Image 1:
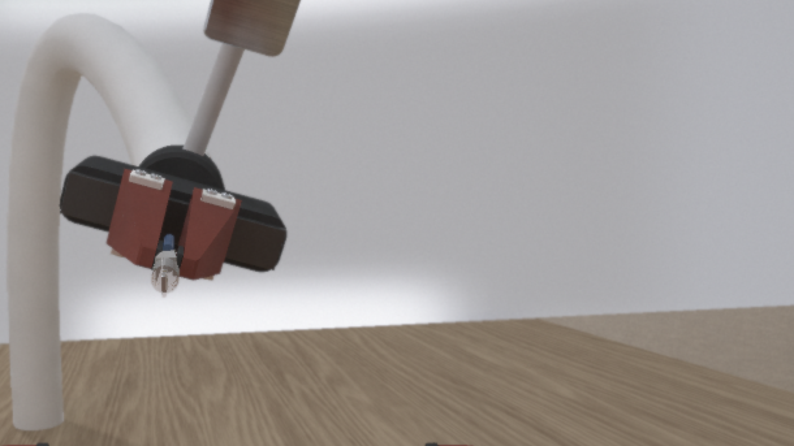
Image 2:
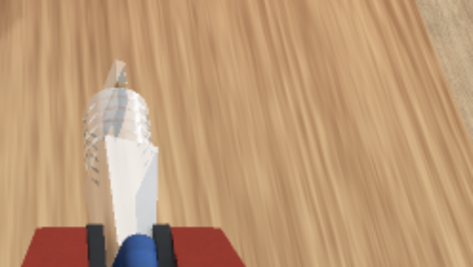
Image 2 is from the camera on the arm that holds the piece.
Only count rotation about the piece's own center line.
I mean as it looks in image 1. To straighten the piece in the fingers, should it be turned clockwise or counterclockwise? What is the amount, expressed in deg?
Clockwise, 16.6°
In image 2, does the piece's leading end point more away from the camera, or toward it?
Away
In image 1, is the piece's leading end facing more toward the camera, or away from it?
Toward
